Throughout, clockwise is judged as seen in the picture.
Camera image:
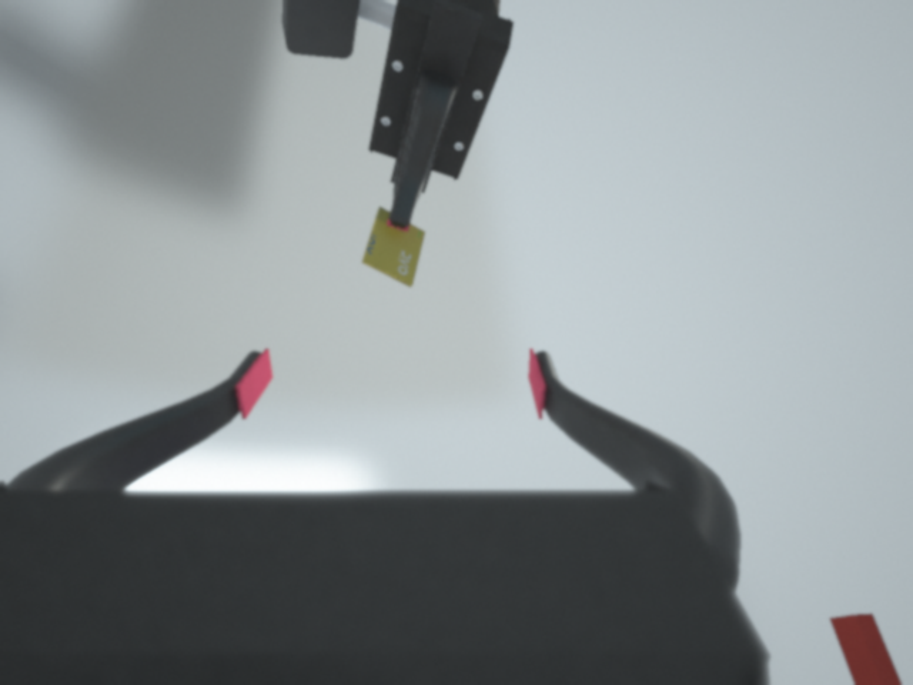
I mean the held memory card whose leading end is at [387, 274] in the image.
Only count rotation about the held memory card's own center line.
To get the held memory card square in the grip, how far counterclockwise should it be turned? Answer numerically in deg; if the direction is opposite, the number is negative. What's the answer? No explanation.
17
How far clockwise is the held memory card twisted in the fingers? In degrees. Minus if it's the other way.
17
